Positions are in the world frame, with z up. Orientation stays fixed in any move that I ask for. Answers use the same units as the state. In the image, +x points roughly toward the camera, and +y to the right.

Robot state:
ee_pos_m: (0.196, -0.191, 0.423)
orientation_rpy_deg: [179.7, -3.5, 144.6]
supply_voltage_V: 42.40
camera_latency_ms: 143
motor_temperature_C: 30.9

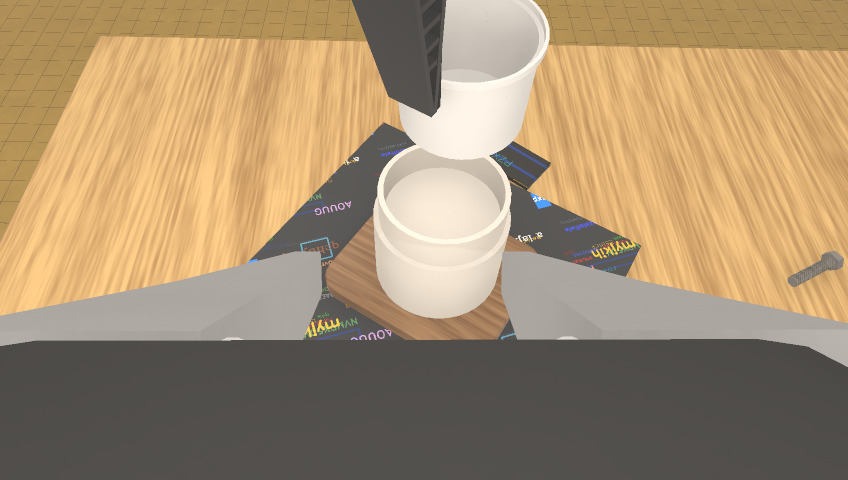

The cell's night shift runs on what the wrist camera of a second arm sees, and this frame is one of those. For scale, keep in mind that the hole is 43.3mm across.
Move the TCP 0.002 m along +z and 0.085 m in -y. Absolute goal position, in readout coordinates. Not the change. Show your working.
Now at (0.196, -0.191, 0.423)
Move by (0.000, -0.085, 0.002)
x: 0.196 + 0.000 = 0.196
y: -0.191 - 0.085 = -0.276
z: 0.423 + 0.002 = 0.425
Final answer: (0.196, -0.276, 0.425)
